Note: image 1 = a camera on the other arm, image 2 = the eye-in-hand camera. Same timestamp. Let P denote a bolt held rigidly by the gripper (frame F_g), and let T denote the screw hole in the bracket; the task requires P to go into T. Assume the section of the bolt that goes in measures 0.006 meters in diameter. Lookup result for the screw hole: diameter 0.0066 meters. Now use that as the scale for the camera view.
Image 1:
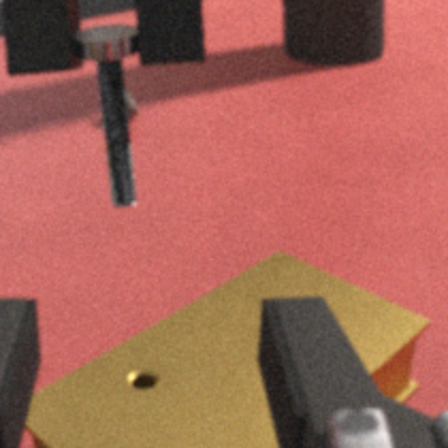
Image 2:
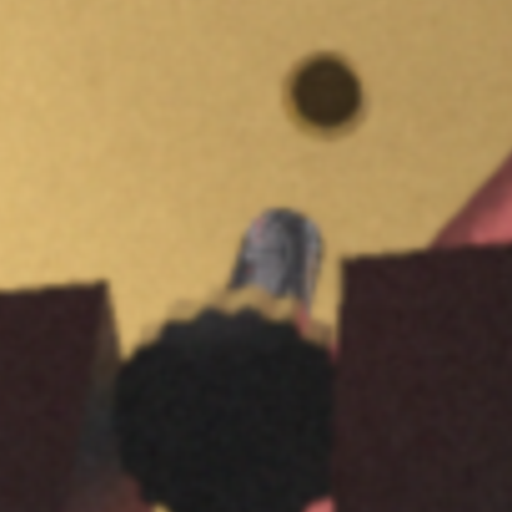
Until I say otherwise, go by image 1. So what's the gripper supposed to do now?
It's lined up and straight, so guide it straight in.
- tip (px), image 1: (124, 202)
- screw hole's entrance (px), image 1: (143, 379)
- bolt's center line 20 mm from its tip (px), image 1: (115, 121)
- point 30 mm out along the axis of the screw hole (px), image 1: (133, 286)
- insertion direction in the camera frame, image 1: [0.08, 0.88, 0.48]
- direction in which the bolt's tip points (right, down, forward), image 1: [0.08, 0.88, 0.48]
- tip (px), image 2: (283, 244)
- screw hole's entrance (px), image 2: (326, 95)
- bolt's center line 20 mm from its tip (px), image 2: (261, 324)
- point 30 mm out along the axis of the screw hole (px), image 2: (305, 170)
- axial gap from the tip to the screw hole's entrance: 53.3 mm
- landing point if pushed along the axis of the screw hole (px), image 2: (325, 95)
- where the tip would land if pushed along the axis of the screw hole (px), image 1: (143, 379)

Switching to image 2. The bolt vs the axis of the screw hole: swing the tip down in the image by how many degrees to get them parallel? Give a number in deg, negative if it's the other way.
0
